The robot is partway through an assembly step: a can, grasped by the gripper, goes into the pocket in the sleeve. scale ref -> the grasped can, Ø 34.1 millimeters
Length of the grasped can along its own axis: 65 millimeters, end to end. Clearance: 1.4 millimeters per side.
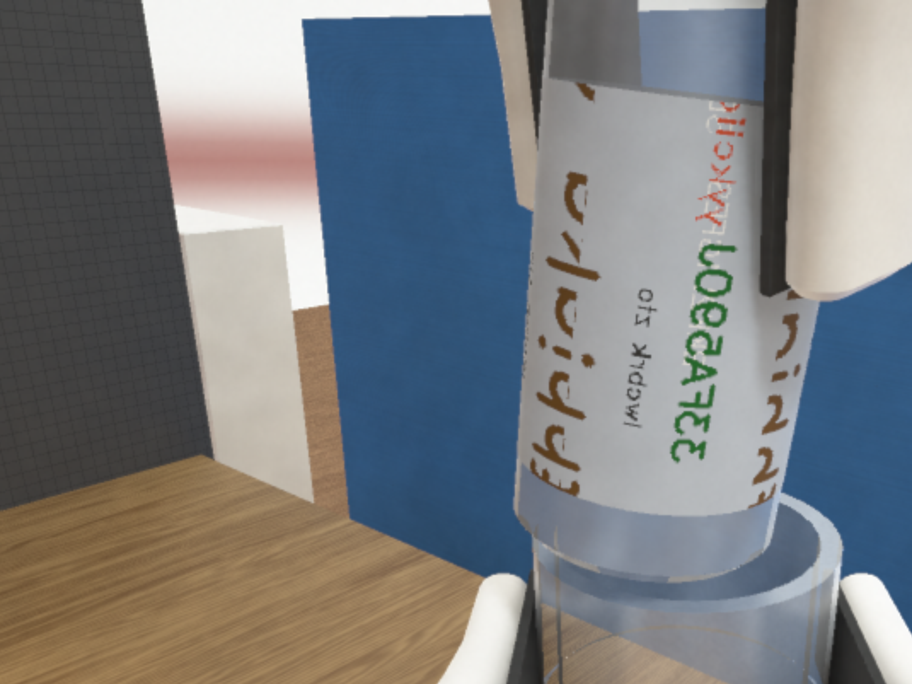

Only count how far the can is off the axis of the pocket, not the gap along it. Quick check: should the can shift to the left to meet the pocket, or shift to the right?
It should shift to the right.

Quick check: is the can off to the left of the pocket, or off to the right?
It's off to the left.

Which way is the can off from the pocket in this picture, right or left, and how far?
Left, 6 mm

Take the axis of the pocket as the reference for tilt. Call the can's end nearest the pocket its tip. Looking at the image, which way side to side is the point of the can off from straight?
Left

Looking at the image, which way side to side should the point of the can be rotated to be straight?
Right

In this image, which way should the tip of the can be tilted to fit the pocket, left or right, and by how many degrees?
Right, 6 degrees

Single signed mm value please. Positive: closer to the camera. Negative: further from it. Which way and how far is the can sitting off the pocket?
5

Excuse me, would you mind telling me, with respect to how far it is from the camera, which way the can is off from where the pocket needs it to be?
Too near the camera

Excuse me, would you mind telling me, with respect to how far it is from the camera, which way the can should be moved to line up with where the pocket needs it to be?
Farther from the camera
